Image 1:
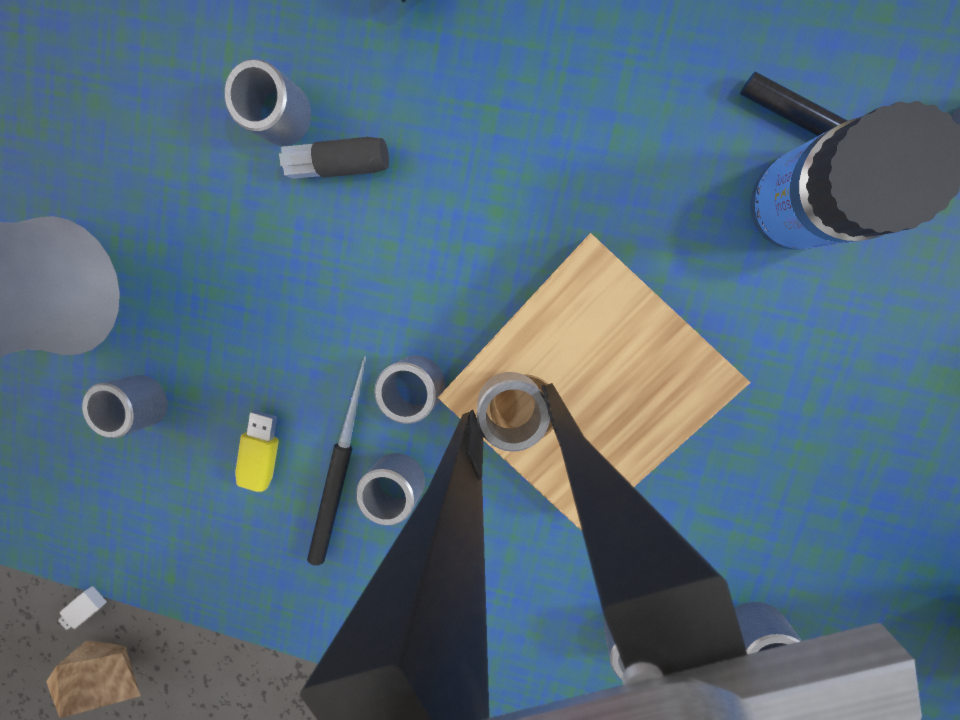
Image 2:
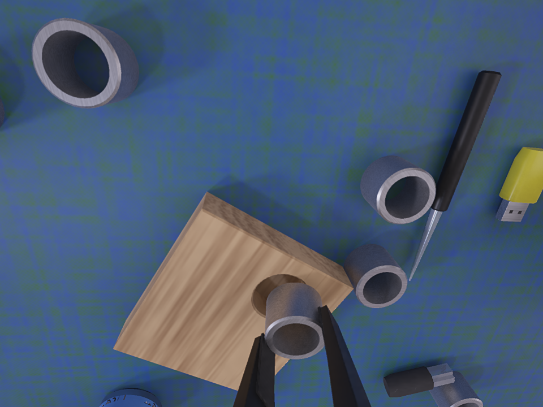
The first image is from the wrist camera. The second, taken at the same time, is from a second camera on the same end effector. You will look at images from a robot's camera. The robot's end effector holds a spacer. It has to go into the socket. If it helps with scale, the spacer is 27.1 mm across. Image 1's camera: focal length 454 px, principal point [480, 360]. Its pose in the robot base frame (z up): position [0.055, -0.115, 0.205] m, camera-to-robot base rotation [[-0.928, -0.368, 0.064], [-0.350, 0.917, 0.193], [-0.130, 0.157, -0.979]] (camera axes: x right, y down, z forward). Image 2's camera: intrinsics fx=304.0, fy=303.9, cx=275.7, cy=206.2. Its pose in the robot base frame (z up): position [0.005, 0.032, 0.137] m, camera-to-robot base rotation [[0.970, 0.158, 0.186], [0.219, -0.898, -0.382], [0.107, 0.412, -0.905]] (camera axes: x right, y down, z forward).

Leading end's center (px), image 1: [509, 404]
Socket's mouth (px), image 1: [524, 408]
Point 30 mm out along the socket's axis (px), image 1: [521, 430]
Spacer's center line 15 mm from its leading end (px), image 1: [512, 412]
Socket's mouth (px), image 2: [280, 298]
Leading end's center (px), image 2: [294, 303]
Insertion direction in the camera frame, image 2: [-0.11, -0.41, 0.91]
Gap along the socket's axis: 2.9 mm
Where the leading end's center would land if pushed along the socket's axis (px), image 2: [293, 299]
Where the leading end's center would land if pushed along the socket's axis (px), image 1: [510, 402]

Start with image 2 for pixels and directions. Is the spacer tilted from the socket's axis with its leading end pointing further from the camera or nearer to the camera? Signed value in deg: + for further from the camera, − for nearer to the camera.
-2

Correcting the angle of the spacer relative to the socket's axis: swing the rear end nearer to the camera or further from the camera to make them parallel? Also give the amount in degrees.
2 degrees nearer

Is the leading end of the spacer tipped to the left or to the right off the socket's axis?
Right

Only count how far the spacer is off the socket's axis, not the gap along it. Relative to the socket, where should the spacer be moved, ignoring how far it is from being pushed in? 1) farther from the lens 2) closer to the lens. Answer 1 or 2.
2

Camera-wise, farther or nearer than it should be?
Farther
